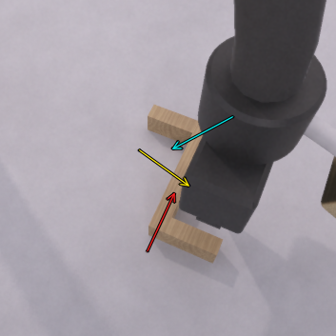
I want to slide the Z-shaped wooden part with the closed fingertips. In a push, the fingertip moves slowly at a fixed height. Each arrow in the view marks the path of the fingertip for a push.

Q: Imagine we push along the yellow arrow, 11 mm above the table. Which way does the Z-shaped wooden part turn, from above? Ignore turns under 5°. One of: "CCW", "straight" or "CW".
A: straight
